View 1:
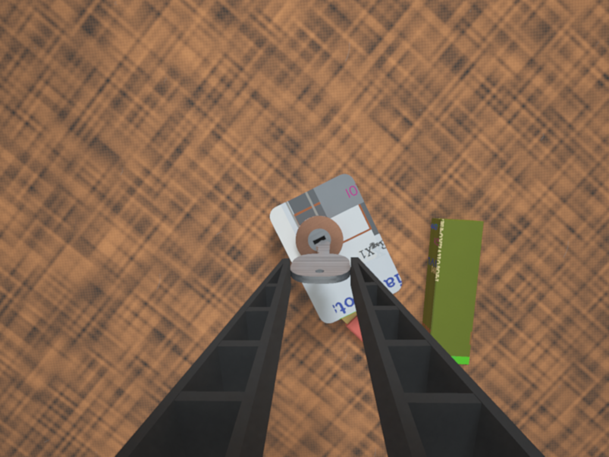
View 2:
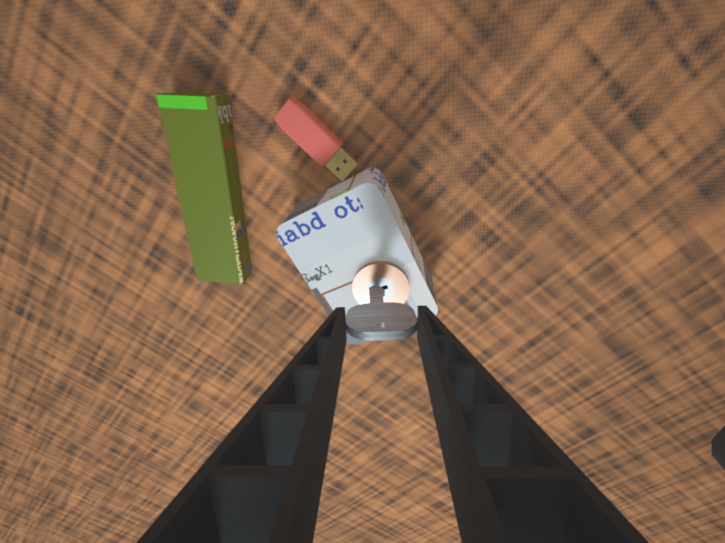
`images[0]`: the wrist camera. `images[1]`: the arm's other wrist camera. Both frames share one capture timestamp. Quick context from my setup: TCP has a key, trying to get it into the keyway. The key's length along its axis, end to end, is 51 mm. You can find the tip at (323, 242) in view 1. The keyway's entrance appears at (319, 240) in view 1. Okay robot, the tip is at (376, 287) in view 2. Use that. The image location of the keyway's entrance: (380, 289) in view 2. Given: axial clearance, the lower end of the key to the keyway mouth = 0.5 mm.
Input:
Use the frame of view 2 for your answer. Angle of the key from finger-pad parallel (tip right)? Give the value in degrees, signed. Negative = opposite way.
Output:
-3
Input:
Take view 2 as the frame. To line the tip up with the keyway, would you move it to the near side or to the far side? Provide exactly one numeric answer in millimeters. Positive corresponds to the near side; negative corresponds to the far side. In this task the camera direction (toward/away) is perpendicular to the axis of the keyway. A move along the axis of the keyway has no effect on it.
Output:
-1.2
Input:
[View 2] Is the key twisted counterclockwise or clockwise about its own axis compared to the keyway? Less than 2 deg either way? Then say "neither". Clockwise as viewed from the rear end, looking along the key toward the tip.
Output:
clockwise
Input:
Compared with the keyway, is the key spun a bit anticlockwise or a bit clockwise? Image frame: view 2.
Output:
clockwise
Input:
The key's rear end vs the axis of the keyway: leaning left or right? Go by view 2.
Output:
right
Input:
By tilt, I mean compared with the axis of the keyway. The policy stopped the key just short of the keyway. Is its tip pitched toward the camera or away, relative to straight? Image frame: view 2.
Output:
Its tip is pitched away from the camera.
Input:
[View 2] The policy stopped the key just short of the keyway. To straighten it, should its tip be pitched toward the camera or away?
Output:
Its tip should be pitched toward the camera.
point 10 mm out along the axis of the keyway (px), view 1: (320, 242)
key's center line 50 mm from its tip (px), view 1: (319, 279)
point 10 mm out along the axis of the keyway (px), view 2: (379, 300)
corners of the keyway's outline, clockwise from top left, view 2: (372, 289), (386, 284), (389, 288), (374, 293)
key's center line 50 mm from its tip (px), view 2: (383, 334)
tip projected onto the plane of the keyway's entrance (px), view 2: (376, 286)
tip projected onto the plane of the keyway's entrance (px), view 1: (323, 242)
